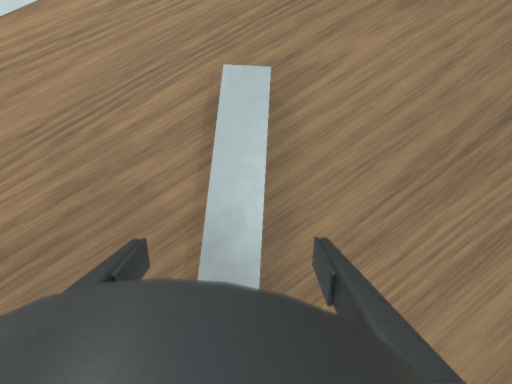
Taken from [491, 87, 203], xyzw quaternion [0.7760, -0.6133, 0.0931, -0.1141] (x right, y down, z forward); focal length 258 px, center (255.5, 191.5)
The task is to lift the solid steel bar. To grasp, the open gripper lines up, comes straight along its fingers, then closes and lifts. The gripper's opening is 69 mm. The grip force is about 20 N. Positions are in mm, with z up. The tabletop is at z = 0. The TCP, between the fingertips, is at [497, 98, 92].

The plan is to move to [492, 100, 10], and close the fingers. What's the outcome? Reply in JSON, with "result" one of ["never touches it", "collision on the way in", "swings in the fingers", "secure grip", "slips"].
{"result": "swings in the fingers"}

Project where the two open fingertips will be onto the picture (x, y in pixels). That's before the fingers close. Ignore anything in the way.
[188, 266] and [284, 265]

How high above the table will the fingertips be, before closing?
10 mm
